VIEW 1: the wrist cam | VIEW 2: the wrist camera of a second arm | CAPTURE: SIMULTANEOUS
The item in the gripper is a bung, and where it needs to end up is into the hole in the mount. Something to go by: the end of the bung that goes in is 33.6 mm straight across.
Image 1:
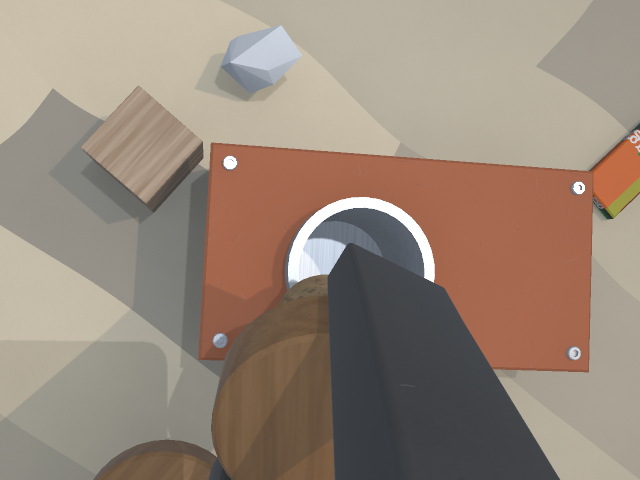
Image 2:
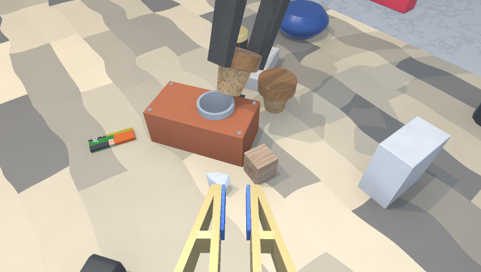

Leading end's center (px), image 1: x=326, y=318
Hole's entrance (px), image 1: x=362, y=271
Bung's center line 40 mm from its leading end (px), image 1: x=328, y=420
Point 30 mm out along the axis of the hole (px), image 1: x=389, y=269
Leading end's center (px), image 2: x=228, y=92
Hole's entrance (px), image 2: x=215, y=101
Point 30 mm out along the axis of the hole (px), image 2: x=213, y=78
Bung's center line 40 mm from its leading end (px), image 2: x=238, y=54
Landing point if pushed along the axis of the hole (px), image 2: x=228, y=96
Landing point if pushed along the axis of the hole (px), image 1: x=322, y=317
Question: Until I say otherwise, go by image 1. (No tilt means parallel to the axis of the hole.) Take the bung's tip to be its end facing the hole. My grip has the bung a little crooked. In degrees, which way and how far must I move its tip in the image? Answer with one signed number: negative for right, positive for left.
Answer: 8°
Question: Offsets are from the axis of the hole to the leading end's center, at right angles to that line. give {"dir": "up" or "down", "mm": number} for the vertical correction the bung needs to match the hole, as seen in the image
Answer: {"dir": "up", "mm": 12.2}
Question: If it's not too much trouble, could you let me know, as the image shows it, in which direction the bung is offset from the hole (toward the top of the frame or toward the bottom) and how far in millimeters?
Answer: Toward the bottom of the frame, 12.2 mm
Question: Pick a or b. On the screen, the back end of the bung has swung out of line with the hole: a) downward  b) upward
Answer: a
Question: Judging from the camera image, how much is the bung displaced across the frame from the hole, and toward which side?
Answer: 10.7 mm toward the left
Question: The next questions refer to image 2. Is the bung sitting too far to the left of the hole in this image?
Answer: No
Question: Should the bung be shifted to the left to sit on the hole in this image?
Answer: Yes
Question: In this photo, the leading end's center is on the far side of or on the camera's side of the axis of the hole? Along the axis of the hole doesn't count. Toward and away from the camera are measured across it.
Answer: Far side
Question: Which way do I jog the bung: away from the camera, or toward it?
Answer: toward
